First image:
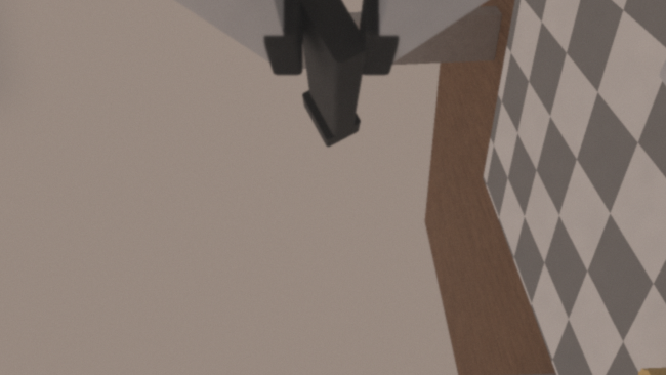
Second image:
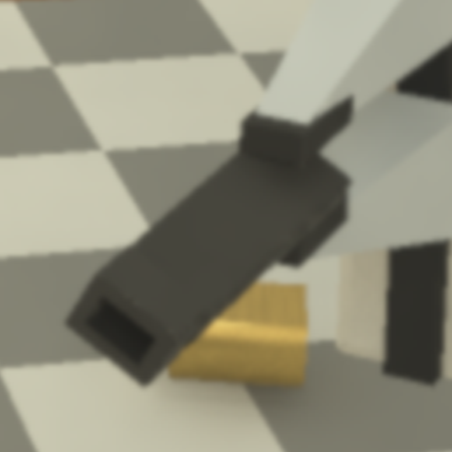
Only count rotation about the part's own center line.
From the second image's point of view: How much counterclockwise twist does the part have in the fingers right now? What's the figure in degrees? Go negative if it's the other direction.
-28.5

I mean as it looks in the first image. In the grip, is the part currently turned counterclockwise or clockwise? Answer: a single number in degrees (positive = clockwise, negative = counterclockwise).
-28.5

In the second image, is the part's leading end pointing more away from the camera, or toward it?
toward
